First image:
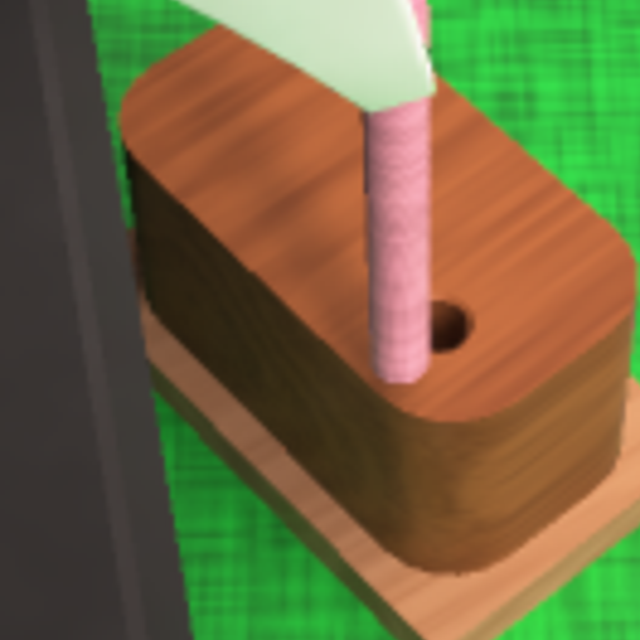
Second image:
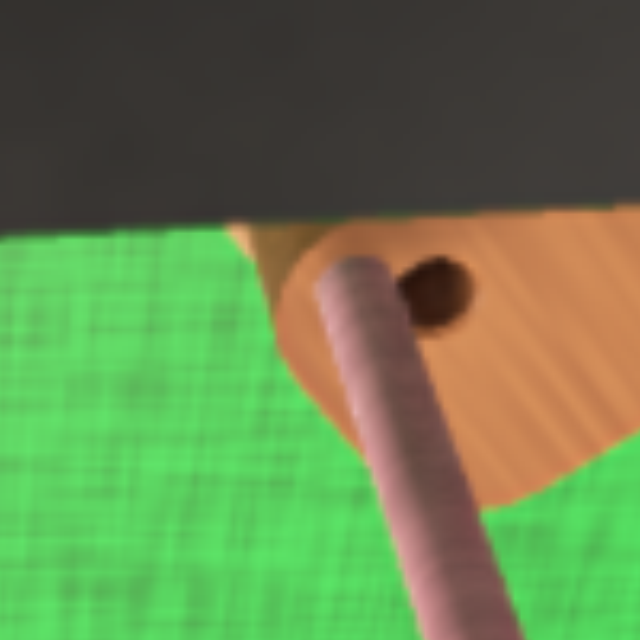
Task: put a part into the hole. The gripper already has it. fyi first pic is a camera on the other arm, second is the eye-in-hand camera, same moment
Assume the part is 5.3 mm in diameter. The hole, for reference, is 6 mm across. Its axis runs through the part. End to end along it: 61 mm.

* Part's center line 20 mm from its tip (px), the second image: (420, 479)
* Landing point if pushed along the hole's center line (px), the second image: (344, 253)
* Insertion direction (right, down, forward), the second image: [-0.24, -0.59, 0.77]
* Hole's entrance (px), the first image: (436, 323)
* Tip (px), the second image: (356, 288)
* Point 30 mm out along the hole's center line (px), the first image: (436, 114)
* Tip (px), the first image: (399, 359)
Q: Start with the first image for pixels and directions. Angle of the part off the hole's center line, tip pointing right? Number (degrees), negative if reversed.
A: 0
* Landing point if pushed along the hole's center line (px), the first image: (400, 385)
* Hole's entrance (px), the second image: (436, 297)
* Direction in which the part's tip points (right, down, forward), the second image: [-0.24, -0.59, 0.77]
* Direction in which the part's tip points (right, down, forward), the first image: [-0.01, 0.61, 0.79]
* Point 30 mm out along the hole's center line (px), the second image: (547, 587)
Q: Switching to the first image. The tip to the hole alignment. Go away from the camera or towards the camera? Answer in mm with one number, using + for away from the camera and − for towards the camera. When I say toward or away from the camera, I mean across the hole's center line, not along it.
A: 7.0
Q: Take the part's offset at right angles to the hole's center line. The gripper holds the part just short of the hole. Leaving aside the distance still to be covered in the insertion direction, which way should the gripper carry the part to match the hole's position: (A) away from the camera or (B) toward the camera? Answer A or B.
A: A
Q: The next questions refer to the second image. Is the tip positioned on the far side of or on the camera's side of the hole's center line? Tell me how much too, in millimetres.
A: Camera's side, 6.1 mm
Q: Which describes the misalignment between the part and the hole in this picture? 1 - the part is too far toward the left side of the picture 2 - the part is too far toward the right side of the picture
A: 1
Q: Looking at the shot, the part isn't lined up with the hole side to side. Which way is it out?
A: Left
